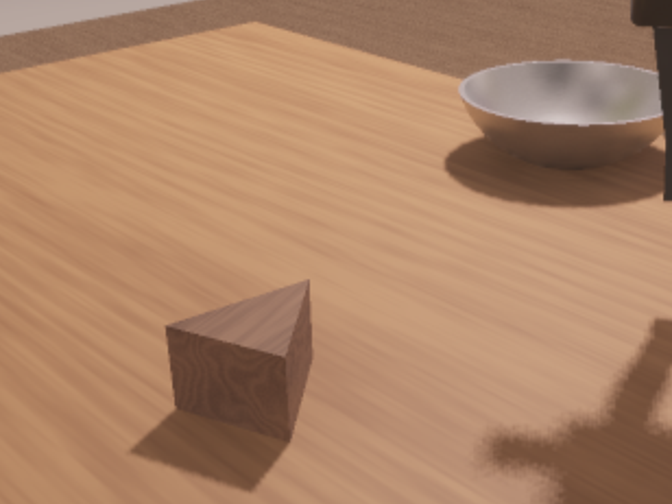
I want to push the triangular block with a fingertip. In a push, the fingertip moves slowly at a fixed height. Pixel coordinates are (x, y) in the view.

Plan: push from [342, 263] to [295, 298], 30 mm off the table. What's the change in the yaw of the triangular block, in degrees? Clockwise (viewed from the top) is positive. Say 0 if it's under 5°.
0
